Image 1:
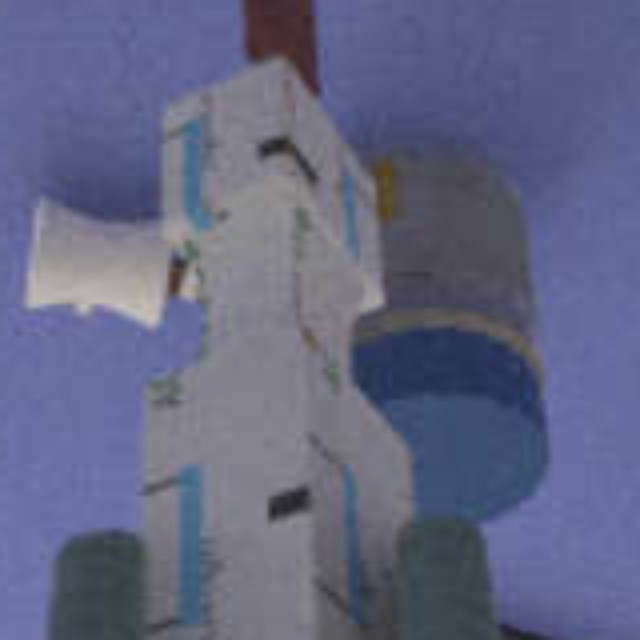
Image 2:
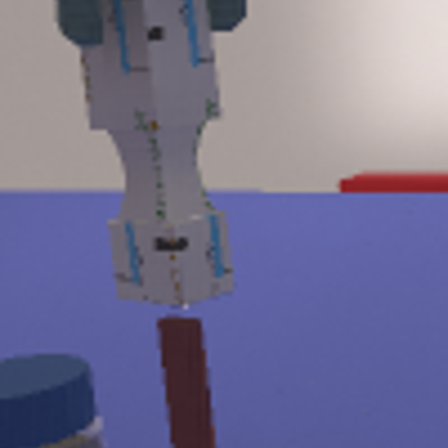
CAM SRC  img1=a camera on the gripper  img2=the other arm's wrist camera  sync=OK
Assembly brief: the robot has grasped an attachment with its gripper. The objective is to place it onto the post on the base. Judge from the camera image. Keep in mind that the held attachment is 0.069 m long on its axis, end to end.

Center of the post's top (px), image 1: (282, 71)
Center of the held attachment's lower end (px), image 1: (272, 149)
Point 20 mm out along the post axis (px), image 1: (289, 247)
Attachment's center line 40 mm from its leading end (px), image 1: (284, 536)
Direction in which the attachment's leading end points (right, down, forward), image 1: [-0.04, -0.85, 0.53]
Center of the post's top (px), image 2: (179, 320)
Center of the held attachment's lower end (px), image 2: (175, 294)
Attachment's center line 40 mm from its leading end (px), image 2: (147, 57)
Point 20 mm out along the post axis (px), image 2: (165, 200)
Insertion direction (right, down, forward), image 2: [0.09, 0.99, 0.13]
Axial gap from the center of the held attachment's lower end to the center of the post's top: 3 mm
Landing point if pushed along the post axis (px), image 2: (178, 312)
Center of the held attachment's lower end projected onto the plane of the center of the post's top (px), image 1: (271, 124)
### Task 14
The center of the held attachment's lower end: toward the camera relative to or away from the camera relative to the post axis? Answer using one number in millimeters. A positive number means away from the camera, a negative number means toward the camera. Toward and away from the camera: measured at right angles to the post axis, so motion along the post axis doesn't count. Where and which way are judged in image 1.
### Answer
+6
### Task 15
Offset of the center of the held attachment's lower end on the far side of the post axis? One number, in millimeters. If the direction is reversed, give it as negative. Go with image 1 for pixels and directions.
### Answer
+6
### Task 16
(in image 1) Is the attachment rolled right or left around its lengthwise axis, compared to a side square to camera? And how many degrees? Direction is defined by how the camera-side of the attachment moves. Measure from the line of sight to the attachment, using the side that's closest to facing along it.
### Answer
Left, 28 degrees
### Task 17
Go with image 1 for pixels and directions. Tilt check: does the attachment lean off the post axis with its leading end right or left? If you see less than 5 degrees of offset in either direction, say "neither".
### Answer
neither
